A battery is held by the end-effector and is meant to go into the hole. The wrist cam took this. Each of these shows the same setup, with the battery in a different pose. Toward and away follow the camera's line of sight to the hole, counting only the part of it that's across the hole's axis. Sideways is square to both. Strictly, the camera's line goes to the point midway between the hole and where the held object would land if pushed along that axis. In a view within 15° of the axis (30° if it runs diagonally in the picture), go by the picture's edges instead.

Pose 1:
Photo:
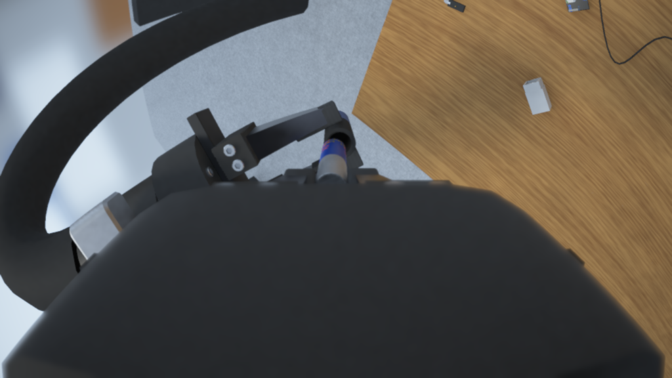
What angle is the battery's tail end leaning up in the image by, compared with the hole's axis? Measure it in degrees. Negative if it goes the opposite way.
-1
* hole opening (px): (339, 143)
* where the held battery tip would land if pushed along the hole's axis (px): (333, 145)
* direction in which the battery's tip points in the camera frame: [0.01, -0.39, 0.92]

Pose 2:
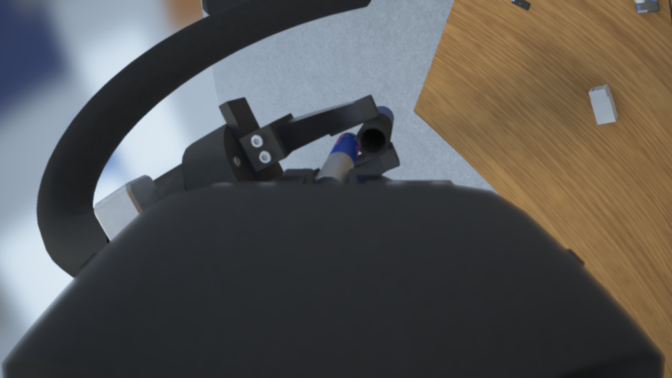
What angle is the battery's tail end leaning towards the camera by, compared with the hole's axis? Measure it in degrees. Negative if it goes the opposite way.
-4
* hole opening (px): (372, 141)
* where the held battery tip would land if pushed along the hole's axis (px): (349, 143)
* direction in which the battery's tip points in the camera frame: [0.18, -0.46, 0.87]

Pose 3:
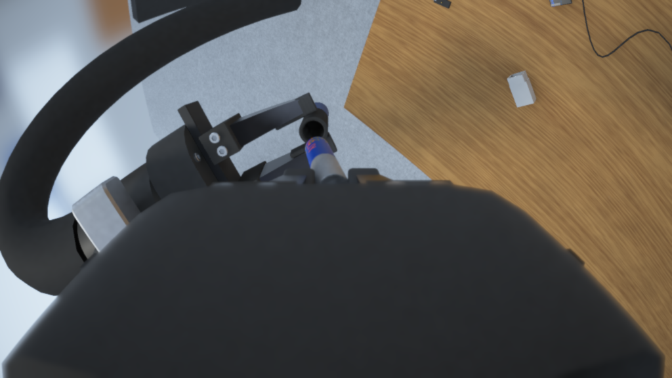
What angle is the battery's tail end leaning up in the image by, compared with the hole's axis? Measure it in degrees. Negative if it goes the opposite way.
-2
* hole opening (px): (313, 131)
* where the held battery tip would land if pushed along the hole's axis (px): (318, 134)
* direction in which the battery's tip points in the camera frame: [-0.18, -0.41, 0.89]

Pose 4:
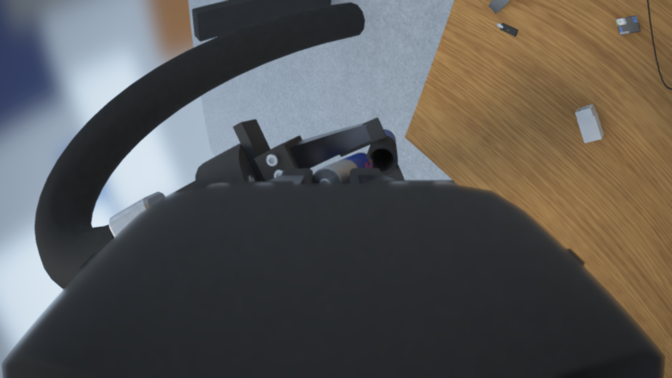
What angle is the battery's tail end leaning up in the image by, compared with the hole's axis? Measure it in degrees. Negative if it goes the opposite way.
4
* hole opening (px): (381, 160)
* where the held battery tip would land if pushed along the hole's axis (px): (363, 160)
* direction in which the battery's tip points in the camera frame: [0.33, -0.21, 0.92]

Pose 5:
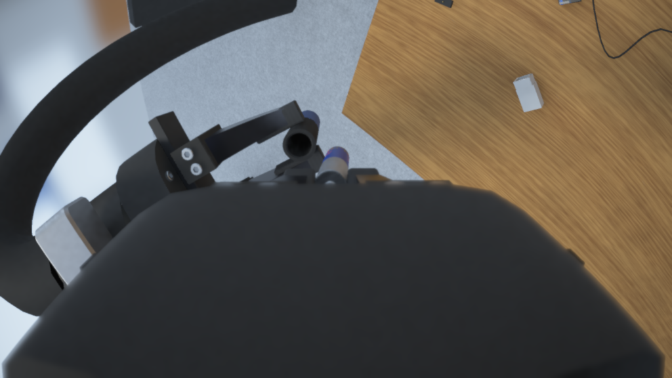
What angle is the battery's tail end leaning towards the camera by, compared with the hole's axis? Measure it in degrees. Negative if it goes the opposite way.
4
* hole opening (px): (299, 145)
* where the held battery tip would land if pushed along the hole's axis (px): (337, 157)
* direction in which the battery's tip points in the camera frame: [0.05, -0.30, 0.95]
